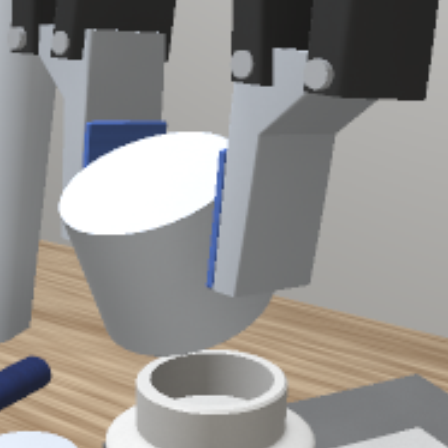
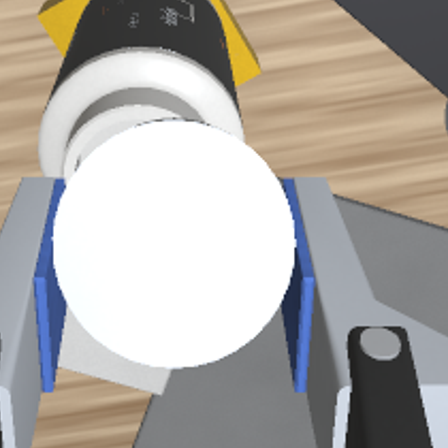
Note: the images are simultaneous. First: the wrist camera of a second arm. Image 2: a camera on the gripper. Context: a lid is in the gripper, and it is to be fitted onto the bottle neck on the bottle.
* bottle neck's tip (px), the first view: (212, 377)
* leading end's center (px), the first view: (189, 299)
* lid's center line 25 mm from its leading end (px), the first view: (152, 190)
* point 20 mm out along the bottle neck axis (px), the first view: (213, 279)
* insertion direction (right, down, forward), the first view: [0.05, 0.94, 0.34]
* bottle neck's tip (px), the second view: (138, 179)
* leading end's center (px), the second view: (174, 217)
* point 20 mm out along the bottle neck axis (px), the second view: (134, 234)
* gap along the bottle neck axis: 14 mm
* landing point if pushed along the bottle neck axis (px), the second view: (174, 179)
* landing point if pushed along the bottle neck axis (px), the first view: (188, 367)
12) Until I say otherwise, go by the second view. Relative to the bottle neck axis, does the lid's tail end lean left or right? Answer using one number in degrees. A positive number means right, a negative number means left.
-1
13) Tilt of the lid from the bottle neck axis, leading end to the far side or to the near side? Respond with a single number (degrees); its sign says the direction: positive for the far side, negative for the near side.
22
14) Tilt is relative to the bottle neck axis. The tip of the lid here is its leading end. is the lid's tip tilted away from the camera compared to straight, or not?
yes
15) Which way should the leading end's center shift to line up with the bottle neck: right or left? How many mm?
left, 7 mm
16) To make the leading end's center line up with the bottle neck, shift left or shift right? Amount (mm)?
left, 7 mm
